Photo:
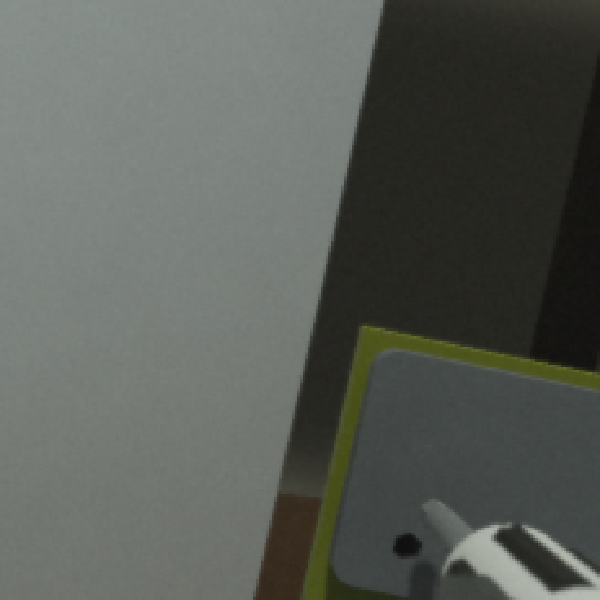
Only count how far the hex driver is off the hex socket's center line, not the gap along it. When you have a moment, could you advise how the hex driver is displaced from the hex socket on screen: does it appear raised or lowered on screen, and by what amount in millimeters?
Raised, 7.0 mm
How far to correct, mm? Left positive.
3.5 mm
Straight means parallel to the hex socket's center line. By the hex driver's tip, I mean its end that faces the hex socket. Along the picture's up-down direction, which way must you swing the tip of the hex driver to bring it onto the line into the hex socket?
Upward
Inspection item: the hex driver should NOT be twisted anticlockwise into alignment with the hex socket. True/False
True
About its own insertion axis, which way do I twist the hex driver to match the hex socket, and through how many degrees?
Clockwise, through 10.4 degrees.
